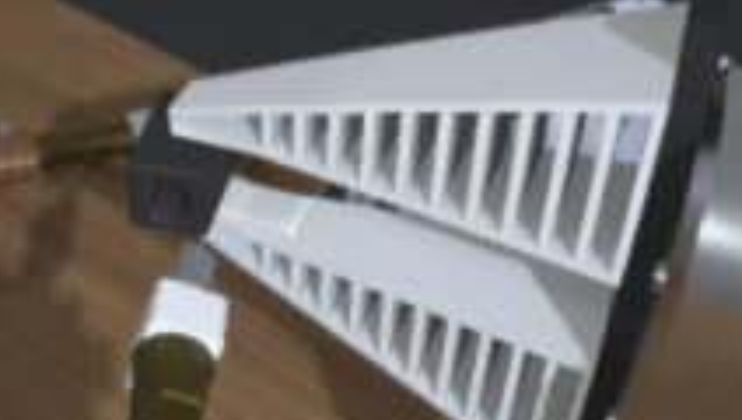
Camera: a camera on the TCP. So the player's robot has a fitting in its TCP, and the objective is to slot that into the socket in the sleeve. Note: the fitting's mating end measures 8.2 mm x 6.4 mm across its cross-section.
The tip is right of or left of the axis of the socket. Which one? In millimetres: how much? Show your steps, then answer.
Tip at (190, 261), socket at (166, 201)
Gap along the axis ≈ 13.9 mm
Pushed straight in, it lands at (211, 208)
Its miss has a component of 44.3 px right
Scale that way ≈ 5.7 px/mm
Offset = 44.3 / 5.7 = 7.8 mm
So: 7.8 mm right

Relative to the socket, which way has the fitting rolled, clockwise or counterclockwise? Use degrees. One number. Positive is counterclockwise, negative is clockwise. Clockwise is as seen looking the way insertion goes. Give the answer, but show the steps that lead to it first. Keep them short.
Across its tip, its midline runs from (172, 255) to (207, 266)
Matched to the socket, that would run from (172, 260) to (208, 261)
So it's rolled about 20° clockwise
So: -20

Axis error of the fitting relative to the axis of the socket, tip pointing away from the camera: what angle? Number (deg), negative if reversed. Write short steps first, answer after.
Tip at (190, 261)
30 mm back along its center line: (170, 381)
If it were straight, that would be at (136, 395)
The difference has a component of 22.2 px towards the camera
At about 4.17 px/mm, that's 22.2 / 4.17 = 5.3 mm
Its rear end leans asin(5.3 / 30) = 10° that way, so its tip points away from the camera
So: 10

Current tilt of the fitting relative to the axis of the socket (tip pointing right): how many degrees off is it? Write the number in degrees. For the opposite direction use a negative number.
-7
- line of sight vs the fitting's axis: 36 degrees
